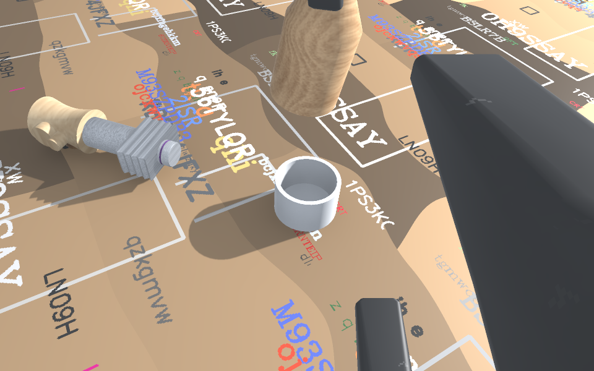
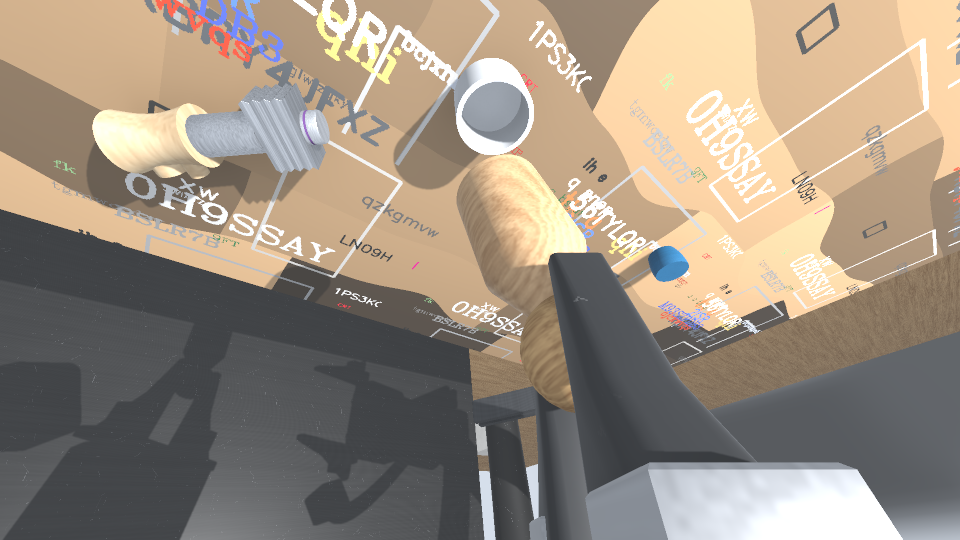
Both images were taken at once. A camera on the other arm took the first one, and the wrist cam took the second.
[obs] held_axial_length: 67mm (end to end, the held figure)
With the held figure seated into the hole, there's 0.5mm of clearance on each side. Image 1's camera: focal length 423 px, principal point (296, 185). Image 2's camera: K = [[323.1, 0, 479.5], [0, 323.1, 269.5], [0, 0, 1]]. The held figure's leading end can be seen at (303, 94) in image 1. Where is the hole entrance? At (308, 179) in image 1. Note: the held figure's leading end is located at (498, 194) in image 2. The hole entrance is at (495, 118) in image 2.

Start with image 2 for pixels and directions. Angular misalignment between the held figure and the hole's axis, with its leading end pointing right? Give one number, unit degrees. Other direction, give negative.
-10

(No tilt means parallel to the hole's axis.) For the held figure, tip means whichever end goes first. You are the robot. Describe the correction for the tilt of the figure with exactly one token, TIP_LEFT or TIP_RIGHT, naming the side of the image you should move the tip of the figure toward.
TIP_RIGHT

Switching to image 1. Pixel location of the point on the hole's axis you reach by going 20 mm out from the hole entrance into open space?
(311, 148)

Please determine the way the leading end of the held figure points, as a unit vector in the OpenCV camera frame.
[-0.22, 0.63, 0.75]

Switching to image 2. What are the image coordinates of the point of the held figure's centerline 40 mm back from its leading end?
(549, 291)

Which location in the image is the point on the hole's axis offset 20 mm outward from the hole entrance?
(502, 143)

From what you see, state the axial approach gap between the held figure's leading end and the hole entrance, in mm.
48.0 mm

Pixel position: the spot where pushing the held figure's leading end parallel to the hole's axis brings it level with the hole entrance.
(482, 124)

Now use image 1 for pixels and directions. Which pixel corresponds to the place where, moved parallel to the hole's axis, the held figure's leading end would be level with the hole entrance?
(296, 178)

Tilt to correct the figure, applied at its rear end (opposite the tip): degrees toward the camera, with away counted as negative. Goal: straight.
-2°

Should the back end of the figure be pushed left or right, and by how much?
Left, 10°
